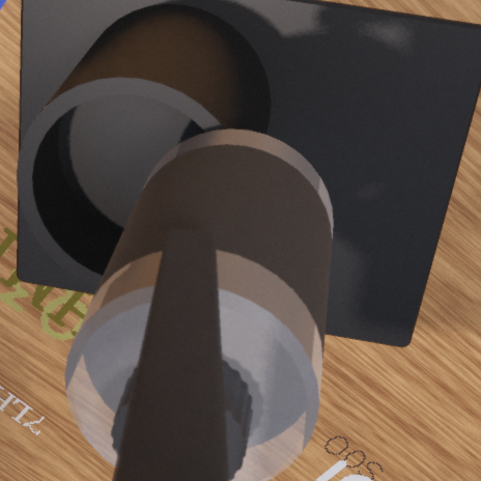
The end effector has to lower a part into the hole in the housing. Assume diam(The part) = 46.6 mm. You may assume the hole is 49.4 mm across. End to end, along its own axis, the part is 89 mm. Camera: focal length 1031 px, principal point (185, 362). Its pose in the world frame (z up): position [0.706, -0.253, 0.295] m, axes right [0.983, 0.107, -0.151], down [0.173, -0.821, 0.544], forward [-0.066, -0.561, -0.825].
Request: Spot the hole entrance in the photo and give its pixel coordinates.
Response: (131, 193)

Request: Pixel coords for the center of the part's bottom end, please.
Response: (236, 218)

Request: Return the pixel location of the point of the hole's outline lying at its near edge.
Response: (161, 101)

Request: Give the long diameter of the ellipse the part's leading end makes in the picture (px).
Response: 176 px

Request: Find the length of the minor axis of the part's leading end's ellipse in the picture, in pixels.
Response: 159 px

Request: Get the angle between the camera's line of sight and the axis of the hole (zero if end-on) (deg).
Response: 26.8 degrees

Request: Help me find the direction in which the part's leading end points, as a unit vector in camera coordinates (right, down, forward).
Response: [0.15, -0.54, 0.83]

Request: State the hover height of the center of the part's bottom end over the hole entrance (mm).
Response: 1.3 mm

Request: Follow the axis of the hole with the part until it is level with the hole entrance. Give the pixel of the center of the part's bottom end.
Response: (236, 216)

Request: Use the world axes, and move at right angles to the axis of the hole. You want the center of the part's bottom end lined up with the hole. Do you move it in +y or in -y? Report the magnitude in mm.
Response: +y, 1.4 mm

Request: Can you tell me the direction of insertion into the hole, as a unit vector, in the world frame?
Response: [0.00, 0.00, -1.00]

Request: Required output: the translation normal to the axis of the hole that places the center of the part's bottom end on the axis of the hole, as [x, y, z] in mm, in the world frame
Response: [-26.2, 1.4, 0.0]

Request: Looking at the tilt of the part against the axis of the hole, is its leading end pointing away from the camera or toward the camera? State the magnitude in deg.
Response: 0.0 degrees

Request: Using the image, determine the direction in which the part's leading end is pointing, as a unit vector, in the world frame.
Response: [0.00, 0.00, -1.00]
